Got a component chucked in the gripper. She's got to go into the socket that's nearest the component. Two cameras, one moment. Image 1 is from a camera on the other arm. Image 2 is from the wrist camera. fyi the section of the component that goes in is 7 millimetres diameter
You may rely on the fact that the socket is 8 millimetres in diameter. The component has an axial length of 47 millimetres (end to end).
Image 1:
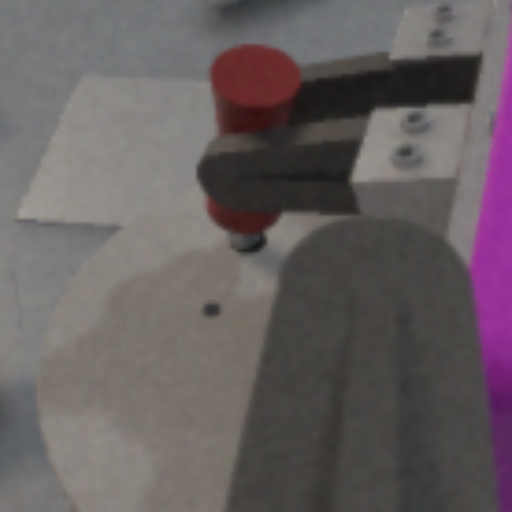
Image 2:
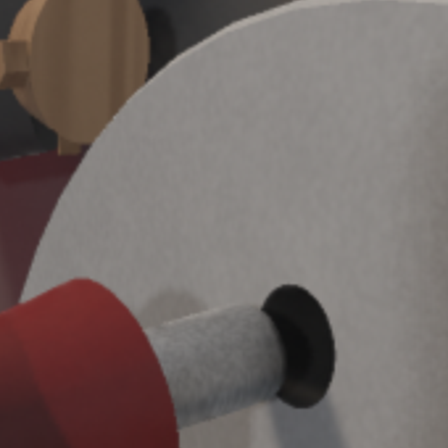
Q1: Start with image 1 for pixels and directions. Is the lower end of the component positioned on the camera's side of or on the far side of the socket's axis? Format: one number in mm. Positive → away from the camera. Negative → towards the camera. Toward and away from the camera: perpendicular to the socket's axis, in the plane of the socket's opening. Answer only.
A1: -1

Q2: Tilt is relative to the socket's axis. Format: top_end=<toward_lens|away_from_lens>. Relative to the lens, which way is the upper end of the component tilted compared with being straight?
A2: top_end=toward_lens

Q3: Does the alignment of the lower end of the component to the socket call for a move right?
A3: Yes

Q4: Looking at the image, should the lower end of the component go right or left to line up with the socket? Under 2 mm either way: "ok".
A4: ok

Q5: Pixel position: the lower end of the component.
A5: [242, 236]

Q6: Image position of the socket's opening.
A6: [248, 239]

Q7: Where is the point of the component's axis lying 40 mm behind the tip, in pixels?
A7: [252, 104]

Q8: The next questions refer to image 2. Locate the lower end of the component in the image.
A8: [256, 349]

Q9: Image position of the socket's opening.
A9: [293, 346]

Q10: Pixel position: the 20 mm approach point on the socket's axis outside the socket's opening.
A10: [15, 384]

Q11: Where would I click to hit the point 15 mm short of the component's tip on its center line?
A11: [58, 412]

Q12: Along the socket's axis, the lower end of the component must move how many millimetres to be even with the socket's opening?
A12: 2 mm

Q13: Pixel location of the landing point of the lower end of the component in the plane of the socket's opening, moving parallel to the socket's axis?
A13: [280, 346]

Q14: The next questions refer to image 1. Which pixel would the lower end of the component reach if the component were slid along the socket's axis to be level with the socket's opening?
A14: [242, 242]
